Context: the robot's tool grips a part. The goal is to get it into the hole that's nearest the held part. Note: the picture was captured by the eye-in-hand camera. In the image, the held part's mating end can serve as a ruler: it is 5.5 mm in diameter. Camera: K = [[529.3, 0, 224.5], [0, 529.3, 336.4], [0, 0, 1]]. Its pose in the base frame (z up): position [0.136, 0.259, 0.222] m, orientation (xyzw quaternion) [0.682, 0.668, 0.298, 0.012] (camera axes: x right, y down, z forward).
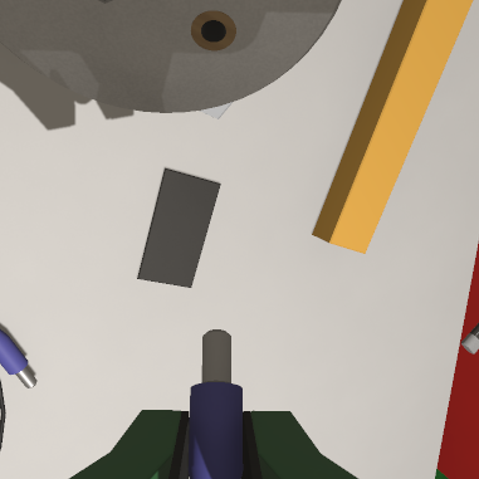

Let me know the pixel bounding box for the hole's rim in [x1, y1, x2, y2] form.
[201, 20, 226, 42]
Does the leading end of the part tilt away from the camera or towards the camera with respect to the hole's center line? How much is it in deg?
0 degrees
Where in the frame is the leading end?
[217, 332]
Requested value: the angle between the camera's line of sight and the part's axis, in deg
70
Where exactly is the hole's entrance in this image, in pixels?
[213, 31]
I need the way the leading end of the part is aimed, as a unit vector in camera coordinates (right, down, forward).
[0.01, -0.94, 0.34]
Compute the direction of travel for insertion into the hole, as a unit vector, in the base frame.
[-0.71, 0.23, -0.67]
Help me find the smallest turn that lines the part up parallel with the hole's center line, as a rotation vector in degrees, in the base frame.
[0, 0, 0]
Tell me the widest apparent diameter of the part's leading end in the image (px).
20
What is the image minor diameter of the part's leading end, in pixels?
7
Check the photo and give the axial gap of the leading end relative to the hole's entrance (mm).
77.7
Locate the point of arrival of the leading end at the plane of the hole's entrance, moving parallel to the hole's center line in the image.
[220, 30]
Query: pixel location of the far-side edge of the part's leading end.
[217, 336]
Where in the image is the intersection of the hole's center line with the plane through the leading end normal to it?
[208, 333]
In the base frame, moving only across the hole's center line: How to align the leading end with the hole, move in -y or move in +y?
-y
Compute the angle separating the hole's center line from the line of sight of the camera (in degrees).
40
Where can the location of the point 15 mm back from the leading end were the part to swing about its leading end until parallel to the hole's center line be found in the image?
[216, 410]
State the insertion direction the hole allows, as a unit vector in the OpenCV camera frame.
[0.00, -0.94, 0.34]
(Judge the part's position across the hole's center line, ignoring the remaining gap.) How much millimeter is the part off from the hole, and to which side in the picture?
1.6 mm to the right
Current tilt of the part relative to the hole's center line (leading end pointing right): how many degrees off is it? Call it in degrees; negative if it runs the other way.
0
